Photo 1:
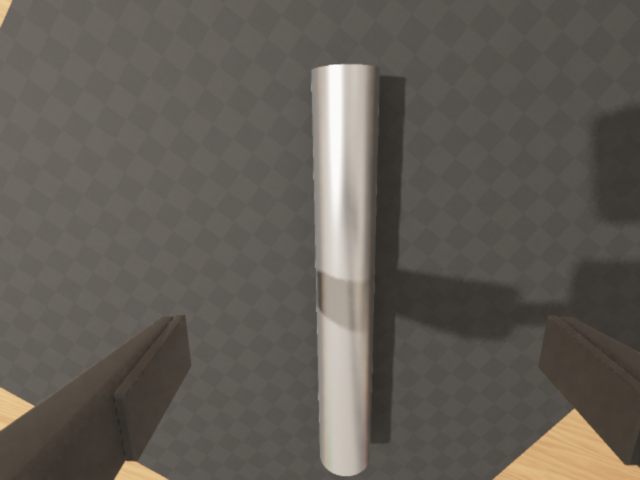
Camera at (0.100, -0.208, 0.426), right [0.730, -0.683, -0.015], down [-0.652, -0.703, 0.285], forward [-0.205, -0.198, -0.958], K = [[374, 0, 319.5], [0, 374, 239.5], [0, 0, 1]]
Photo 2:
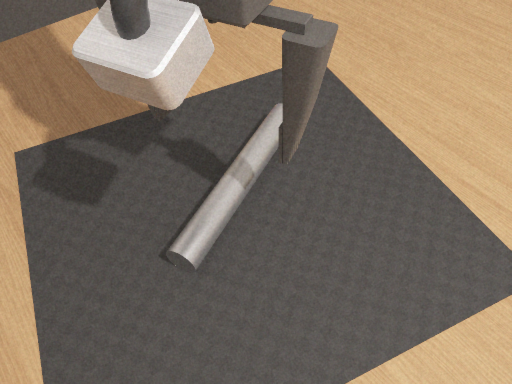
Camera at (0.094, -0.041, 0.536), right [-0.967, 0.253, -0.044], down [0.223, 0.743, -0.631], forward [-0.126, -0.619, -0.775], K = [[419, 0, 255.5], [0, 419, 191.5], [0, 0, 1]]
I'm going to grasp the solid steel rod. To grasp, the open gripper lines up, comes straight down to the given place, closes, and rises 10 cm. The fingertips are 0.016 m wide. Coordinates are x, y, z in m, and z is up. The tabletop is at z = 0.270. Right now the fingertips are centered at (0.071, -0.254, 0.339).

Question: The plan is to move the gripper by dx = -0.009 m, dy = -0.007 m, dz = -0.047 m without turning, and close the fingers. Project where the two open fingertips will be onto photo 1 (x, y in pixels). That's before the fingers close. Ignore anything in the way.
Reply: (229, 302) and (466, 302)

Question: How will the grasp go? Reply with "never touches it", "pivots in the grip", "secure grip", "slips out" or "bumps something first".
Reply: slips out
